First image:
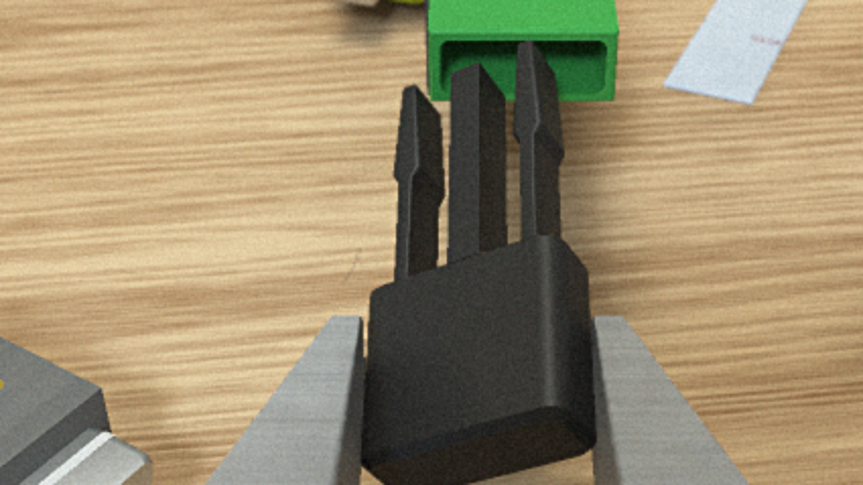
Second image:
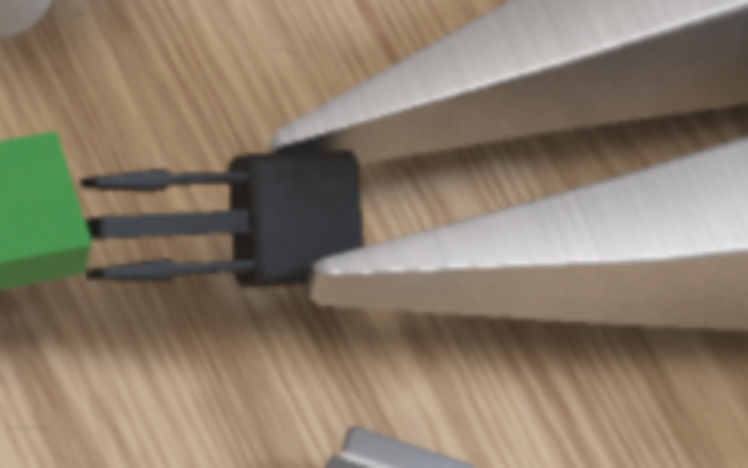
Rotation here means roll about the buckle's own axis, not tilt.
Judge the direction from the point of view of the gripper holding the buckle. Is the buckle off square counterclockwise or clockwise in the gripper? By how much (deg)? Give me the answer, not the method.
Counterclockwise, 28.2 deg

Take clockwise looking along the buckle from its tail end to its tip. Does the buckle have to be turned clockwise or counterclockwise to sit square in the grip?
Clockwise
